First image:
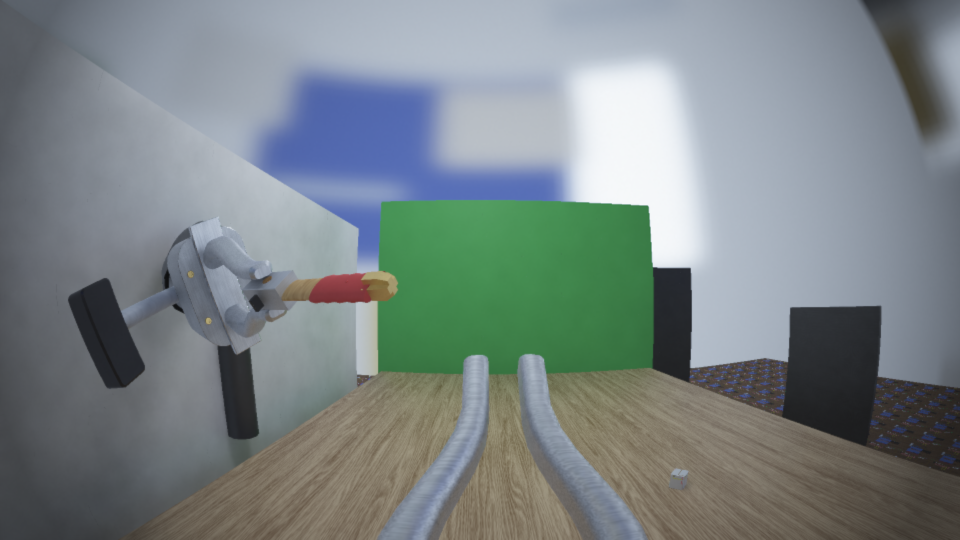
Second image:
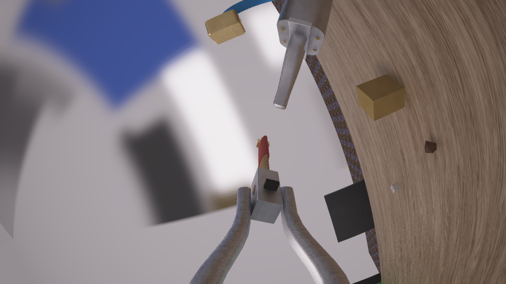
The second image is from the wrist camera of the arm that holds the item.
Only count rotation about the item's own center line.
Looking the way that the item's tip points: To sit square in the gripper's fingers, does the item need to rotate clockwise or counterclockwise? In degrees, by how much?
counterclockwise, 16°
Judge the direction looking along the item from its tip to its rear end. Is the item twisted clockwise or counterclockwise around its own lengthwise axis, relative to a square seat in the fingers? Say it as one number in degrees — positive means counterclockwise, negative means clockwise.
16
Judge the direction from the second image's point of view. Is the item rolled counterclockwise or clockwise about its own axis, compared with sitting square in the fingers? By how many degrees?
clockwise, 16°
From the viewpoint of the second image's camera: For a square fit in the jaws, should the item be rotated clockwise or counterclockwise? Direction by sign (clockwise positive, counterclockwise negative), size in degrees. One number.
-16
